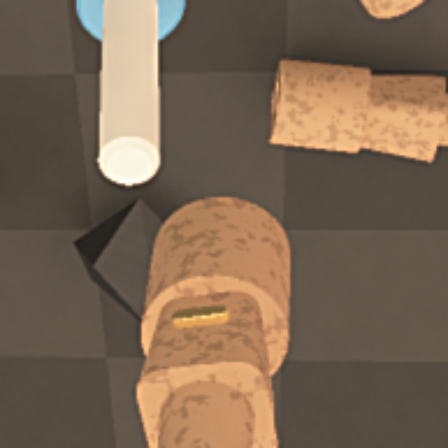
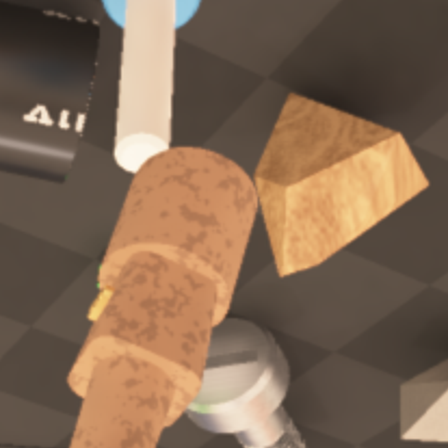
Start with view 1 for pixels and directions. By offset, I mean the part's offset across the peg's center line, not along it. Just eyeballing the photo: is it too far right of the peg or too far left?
It's too far right.
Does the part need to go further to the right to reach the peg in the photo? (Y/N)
N
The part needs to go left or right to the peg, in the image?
Left
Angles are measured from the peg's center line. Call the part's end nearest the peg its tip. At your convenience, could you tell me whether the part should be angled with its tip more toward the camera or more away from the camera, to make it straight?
Toward
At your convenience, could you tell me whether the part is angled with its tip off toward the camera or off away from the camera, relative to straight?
Away
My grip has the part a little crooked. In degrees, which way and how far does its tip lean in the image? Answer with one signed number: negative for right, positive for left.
-5°
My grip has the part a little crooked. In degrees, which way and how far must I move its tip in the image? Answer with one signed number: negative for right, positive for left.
5°
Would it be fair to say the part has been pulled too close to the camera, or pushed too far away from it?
pushed
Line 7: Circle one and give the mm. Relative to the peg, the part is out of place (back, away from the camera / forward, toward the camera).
Back, away from the camera, 1.7 mm
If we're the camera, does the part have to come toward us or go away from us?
toward us
